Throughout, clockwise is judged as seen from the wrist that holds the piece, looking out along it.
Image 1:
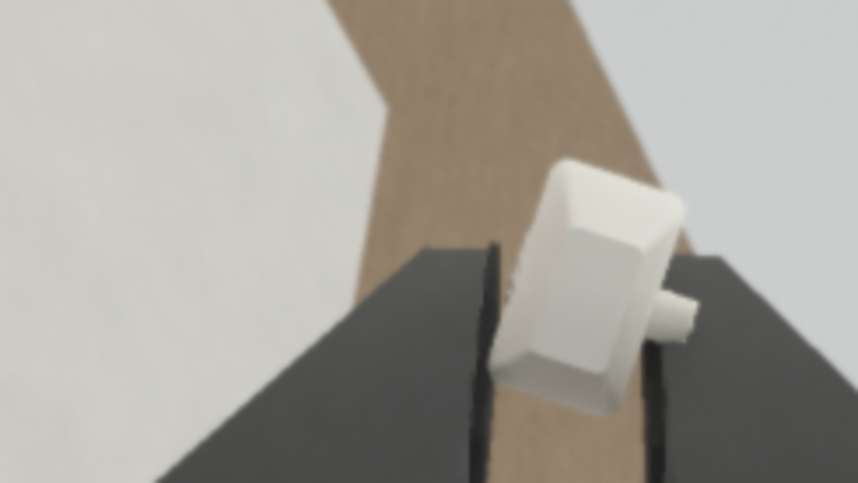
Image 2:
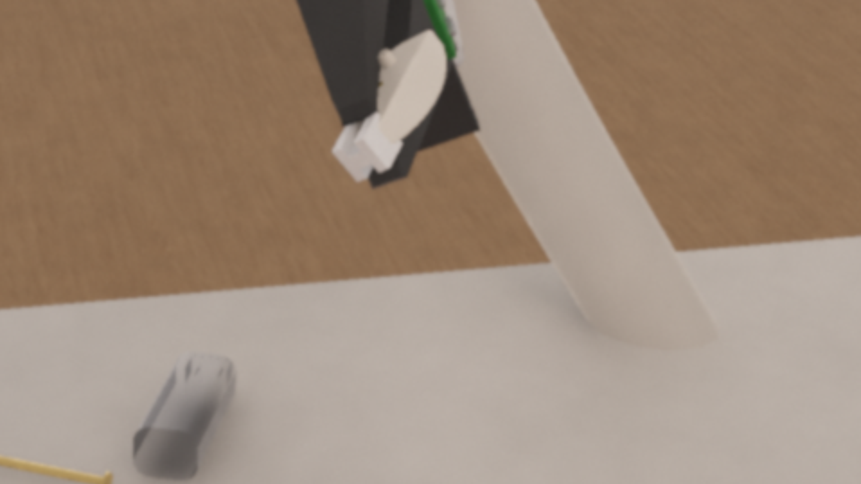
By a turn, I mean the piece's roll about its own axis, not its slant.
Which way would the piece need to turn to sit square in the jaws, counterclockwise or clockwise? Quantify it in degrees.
17.1° counterclockwise
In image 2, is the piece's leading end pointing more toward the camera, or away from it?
Toward
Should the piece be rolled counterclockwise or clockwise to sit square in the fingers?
Counterclockwise
